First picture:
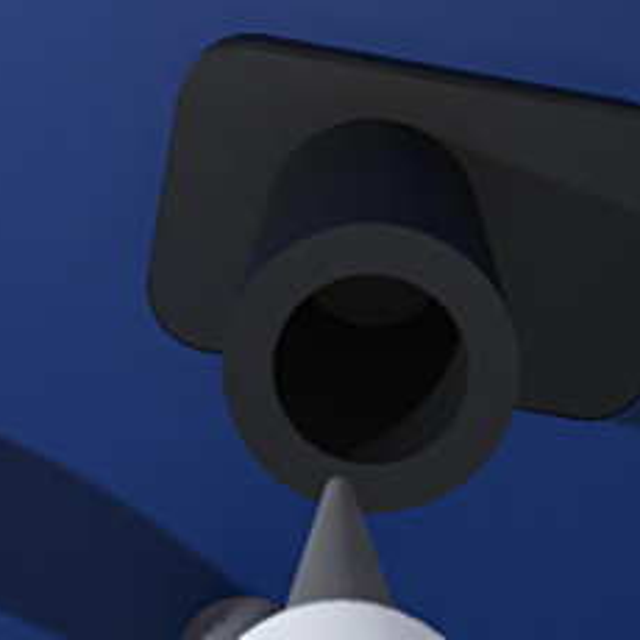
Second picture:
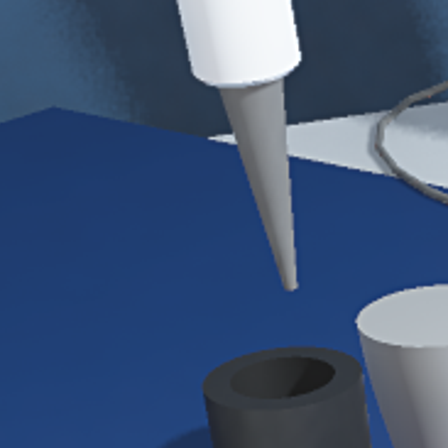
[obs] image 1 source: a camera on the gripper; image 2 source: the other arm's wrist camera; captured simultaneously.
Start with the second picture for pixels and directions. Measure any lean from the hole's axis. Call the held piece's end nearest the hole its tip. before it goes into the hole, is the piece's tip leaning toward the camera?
no

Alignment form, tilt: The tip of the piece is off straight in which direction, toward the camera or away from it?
The tip is off straight by 4° away from the camera.

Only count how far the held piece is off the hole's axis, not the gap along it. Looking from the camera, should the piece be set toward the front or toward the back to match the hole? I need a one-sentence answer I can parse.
It should be set toward the front.

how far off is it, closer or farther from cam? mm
farther, 3.9 mm

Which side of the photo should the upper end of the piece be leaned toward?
The right.

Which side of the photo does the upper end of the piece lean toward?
The left.

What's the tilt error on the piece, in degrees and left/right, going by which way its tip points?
3° right

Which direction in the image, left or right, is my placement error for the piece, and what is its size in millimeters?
Right, 3.7 mm

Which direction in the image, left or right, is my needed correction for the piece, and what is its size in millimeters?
Left, 3.7 mm

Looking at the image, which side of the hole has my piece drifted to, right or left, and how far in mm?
Right, 3.7 mm
